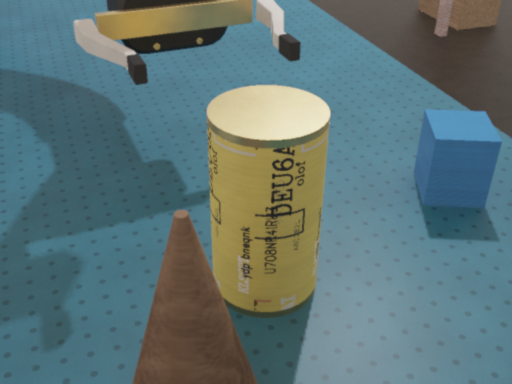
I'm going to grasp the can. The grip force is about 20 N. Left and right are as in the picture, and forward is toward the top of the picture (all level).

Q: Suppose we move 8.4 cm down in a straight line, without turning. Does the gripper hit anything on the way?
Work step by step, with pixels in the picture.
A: Path of the gripper's tip: (221, 62) to (224, 176)
Height above the table: 12.2 cm to 3.8 cm
Nothing is in the way.
Answer: No
